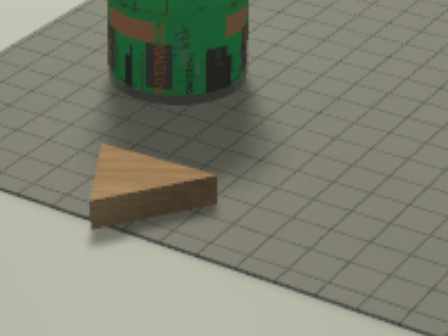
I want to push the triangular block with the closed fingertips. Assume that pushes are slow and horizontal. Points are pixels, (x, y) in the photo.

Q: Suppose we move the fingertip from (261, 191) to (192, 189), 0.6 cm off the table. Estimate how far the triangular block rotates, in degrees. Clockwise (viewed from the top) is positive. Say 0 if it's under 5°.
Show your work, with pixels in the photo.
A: In the photo, it goes mostly left.
The center of mass is at (136, 186).
The push's line passes through the center of mass.
Pushing left, through the center of mass, slides it with almost no turn.
Answer: 0
